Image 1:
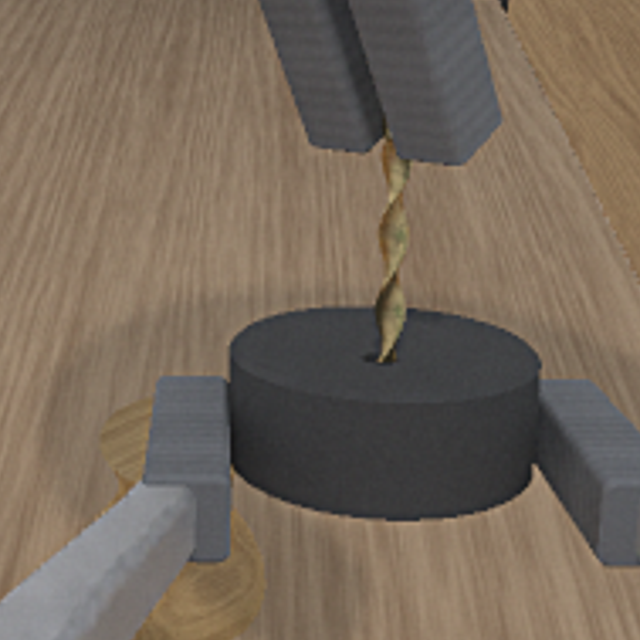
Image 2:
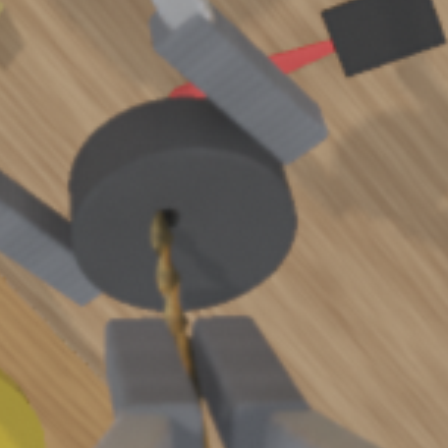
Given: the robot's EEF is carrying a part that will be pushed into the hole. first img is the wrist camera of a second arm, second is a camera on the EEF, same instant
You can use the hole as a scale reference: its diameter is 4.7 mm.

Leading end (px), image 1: (387, 359)
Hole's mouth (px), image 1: (380, 357)
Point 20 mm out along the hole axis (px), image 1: (386, 206)
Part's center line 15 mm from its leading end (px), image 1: (393, 245)
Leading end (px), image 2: (159, 218)
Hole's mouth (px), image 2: (167, 219)
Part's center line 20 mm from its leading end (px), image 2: (172, 300)
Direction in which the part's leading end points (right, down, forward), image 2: [-0.02, -0.68, 0.73]
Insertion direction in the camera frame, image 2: [-0.01, -0.67, 0.74]
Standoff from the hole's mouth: 0.2 mm
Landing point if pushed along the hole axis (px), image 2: (159, 217)
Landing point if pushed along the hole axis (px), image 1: (387, 361)
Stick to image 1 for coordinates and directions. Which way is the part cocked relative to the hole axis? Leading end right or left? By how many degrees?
0.2 degrees left
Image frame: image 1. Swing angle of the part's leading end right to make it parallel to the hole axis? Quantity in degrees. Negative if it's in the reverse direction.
0.2
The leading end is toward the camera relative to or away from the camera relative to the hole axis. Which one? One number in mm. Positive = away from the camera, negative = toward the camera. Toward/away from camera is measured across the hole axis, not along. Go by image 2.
-0.7
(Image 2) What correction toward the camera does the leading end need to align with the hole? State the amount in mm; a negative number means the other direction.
-0.7
